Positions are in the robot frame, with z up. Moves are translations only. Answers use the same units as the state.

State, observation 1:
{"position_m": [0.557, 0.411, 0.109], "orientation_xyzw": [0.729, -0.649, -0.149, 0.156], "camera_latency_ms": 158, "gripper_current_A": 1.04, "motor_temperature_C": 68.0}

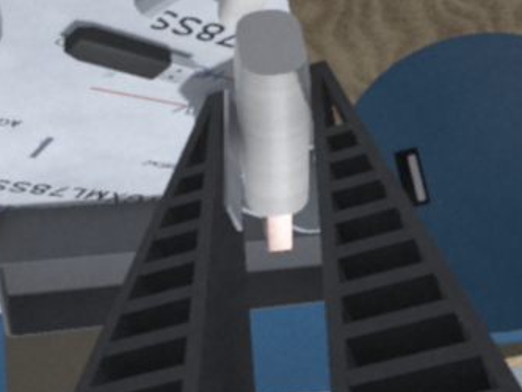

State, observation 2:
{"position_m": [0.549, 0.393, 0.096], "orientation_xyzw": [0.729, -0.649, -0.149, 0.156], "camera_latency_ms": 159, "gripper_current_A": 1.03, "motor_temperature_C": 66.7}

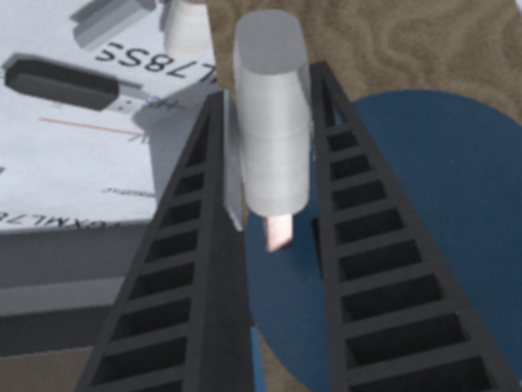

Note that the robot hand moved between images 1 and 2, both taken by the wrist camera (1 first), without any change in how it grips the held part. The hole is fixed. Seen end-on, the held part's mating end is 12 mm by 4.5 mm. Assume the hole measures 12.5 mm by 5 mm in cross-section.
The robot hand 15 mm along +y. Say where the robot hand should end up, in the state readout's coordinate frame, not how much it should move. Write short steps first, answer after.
Now at [0.549, 0.393, 0.096]
Move by [0.000, 0.015, 0.000]
x: 0.549 + 0.000 = 0.549
y: 0.393 + 0.015 = 0.408
z: 0.096 + 0.000 = 0.096
Answer: [0.549, 0.408, 0.096]
